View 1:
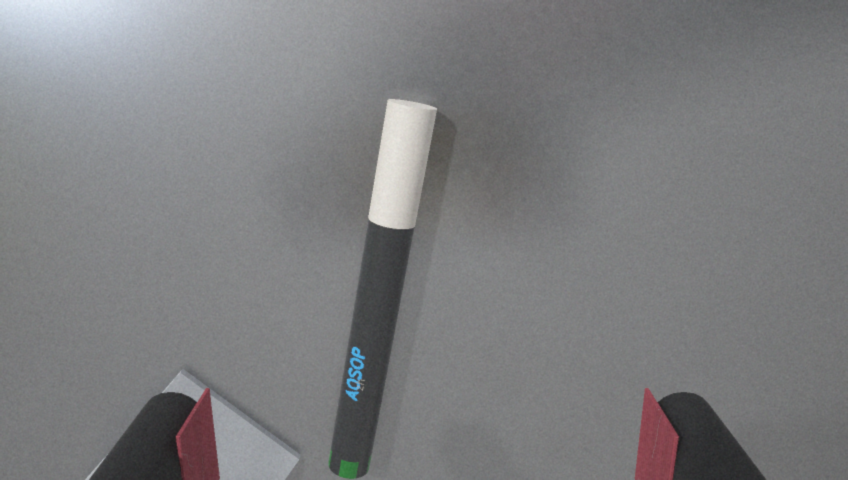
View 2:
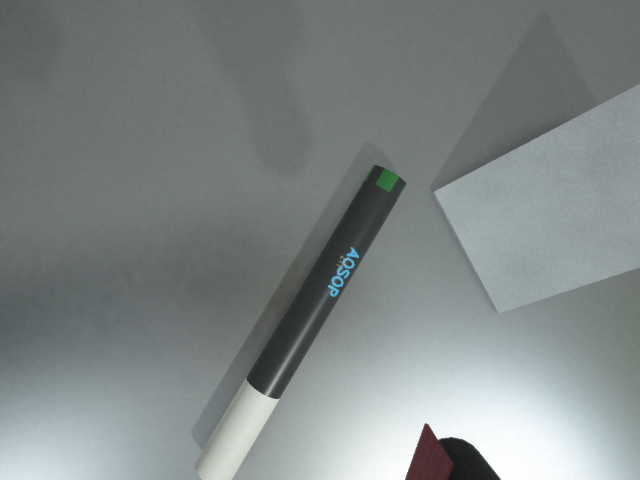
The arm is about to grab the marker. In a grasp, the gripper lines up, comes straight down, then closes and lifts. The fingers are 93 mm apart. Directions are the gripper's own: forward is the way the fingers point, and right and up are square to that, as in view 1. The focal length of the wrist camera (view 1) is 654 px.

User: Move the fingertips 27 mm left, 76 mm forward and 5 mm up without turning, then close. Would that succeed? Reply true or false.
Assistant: false

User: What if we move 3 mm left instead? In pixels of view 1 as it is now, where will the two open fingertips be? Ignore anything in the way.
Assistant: (201, 433) and (625, 434)

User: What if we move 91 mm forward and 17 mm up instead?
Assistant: (291, 236) and (562, 235)

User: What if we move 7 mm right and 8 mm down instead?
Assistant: (248, 464) and (665, 464)

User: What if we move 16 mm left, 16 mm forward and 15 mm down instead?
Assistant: (178, 446) and (550, 446)

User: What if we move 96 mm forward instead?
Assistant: (297, 277) and (556, 277)
